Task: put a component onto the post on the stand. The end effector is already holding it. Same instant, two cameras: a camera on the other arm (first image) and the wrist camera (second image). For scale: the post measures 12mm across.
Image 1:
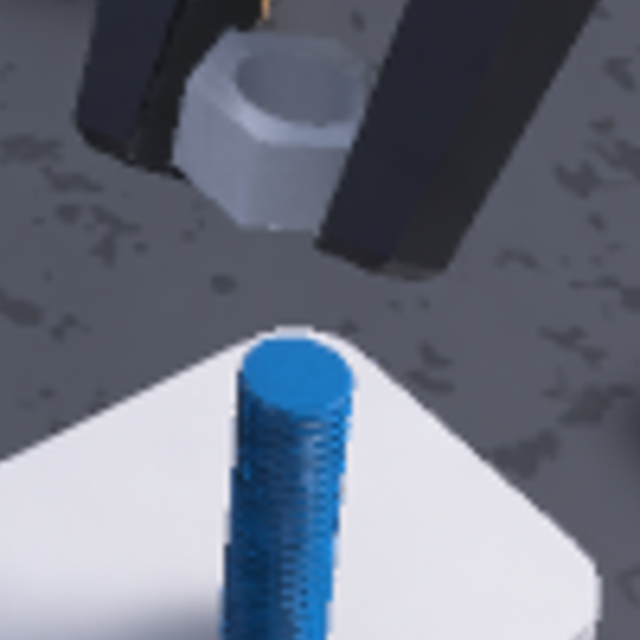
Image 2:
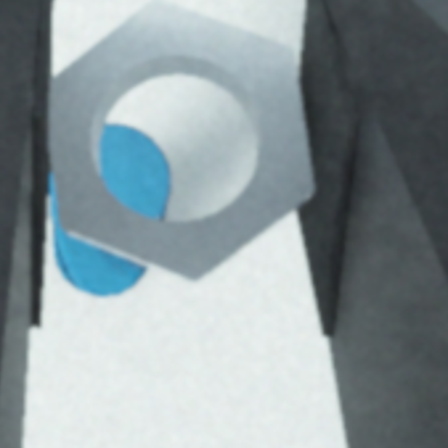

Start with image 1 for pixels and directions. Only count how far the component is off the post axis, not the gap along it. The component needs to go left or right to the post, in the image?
Right
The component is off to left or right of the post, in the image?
Left
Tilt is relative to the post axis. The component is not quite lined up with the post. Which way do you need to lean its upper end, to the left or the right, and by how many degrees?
To the left, 6.8°
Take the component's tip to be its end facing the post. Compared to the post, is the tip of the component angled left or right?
Left.
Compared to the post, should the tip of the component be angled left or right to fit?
Right.
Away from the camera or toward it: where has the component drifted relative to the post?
Away from it
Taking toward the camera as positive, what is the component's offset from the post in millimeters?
-4.3 mm
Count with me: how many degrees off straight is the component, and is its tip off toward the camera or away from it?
4.8 degrees, toward the camera.
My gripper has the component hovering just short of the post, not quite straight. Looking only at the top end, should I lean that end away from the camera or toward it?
Toward the camera.
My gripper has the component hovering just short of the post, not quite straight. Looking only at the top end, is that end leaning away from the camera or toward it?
Away from the camera.
